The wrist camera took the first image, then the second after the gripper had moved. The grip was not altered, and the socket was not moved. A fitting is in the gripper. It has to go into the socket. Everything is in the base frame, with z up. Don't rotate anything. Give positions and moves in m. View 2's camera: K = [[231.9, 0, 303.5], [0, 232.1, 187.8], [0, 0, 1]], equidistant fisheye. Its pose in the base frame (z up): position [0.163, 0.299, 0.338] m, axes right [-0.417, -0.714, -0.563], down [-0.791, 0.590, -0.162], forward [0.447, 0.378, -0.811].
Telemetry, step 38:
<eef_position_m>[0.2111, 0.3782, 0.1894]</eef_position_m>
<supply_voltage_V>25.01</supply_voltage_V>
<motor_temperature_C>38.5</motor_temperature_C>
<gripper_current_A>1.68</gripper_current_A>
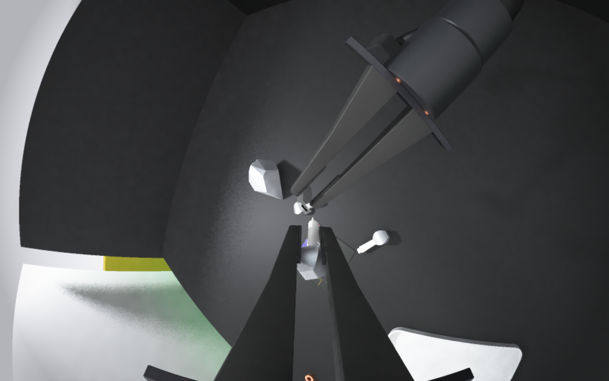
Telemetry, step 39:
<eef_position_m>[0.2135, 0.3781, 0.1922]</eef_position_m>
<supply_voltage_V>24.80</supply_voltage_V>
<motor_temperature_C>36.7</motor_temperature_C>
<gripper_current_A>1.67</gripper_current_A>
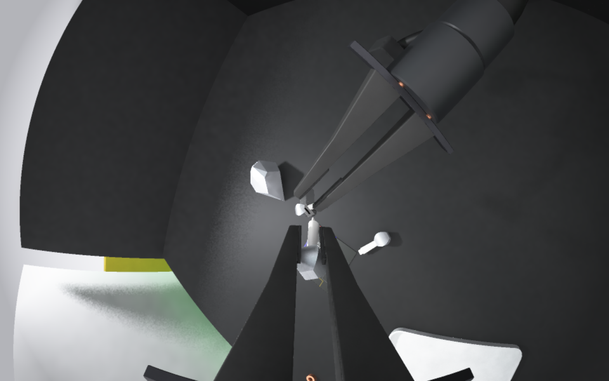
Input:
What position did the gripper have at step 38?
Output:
[0.2111, 0.3782, 0.1894]
